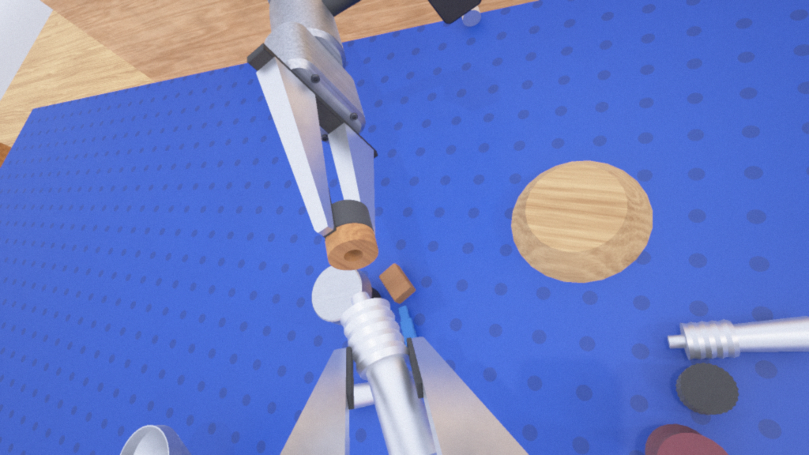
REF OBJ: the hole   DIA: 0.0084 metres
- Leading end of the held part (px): (359, 296)
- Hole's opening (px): (353, 255)
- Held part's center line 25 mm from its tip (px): (379, 352)
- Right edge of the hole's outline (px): (363, 253)
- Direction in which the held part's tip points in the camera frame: [-0.36, -0.72, 0.59]
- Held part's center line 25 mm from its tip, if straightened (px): (371, 355)
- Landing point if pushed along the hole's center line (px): (351, 257)
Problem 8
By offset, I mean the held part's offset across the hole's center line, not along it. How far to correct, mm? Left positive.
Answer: -1.0 mm
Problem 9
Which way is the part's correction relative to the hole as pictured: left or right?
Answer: Right
